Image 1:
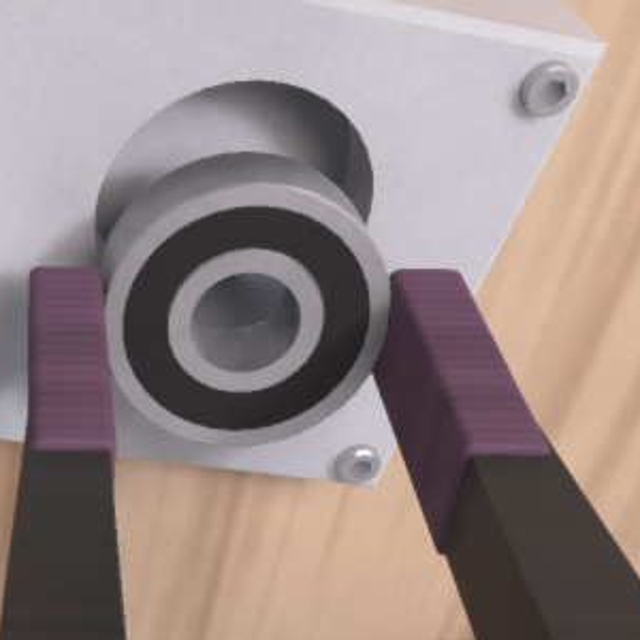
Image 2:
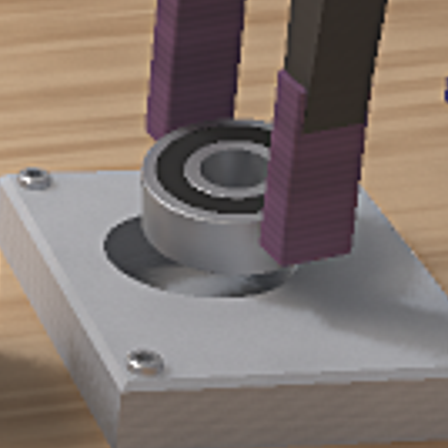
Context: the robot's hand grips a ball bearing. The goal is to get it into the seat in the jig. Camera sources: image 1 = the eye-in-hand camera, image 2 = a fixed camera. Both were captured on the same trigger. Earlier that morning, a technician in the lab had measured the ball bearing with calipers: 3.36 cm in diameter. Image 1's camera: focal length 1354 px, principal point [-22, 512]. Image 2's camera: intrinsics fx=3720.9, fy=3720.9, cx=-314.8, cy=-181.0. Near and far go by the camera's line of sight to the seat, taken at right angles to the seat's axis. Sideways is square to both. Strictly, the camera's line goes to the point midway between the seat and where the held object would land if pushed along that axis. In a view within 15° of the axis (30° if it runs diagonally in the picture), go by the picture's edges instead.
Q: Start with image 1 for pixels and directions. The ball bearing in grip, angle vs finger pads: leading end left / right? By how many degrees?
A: Right, 1°
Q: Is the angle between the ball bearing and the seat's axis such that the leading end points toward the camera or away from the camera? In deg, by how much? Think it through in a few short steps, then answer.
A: Leading end at [233, 285]
10 mm back along its center line: [244, 319]
If it were straight, that would be at [250, 331]
The difference has a component of 12.5 px toward the camera
At about 6.82 px/mm, that's 12.5 / 6.82 = 1.8 mm
Its tail end leans asin(1.8 / 10) = 10° that way, so its leading end points away from the camera
=> Away, 10°
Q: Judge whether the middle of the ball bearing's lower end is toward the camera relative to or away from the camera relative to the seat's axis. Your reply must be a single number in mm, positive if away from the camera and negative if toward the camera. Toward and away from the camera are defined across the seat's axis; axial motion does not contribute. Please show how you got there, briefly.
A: Image 1: leading end at [233, 285], seat at [233, 213]
Image 2: leading end at [236, 220], seat at [199, 253]
Let g be the gap along the axis, d the offset away from image 1's camera, and s the offset to the right in image 1
s ≈ -3.0 mm
In image 1 it looks 8.1 mm out along the axis: 0.54 g + 0.84 d + 0.01 s = 8.1
In image 2 it looks 6.6 mm out along the axis: 0.9 g + 0.36 d + 0.24 s = 6.6
Solving: g = 5.7 mm, d = 6.0 mm
=> 6.0
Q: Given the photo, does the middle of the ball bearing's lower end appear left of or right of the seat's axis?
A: Left
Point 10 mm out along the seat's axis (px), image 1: [249, 256]
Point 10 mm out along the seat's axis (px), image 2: [204, 203]
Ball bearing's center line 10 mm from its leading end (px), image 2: [235, 174]
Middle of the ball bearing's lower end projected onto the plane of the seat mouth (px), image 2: [232, 249]
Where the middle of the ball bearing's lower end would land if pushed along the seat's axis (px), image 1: [224, 260]
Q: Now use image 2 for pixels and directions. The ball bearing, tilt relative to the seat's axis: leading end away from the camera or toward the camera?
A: Away
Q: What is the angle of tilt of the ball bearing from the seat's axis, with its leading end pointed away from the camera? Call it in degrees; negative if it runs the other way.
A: 9
